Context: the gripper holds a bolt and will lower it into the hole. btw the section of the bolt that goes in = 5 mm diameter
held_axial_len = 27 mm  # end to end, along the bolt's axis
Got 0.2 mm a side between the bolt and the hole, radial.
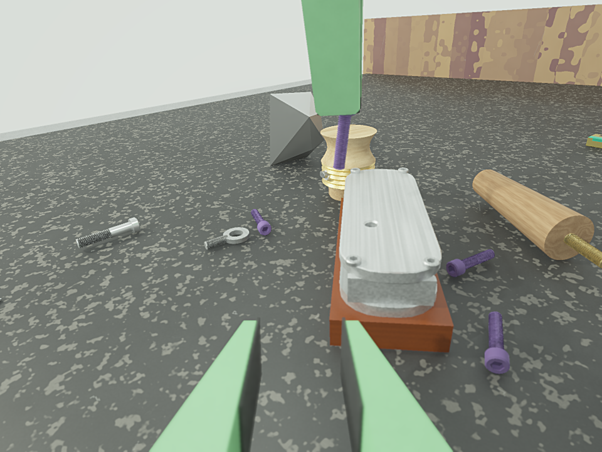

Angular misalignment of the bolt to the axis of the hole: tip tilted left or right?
Left
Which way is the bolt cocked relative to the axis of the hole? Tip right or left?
Left
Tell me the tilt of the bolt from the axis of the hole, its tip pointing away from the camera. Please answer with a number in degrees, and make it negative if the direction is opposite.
2
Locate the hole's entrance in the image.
(371, 223)
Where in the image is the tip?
(338, 167)
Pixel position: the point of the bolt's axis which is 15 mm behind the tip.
(343, 131)
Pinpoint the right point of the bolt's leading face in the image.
(344, 168)
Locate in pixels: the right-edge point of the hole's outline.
(377, 223)
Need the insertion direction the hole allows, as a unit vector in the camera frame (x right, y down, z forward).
[0.05, 0.89, 0.46]
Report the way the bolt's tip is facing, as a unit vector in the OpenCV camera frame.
[-0.06, 0.86, 0.51]
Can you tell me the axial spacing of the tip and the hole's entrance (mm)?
25.2
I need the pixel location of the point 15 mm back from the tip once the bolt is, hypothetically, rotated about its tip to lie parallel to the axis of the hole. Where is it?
(338, 131)
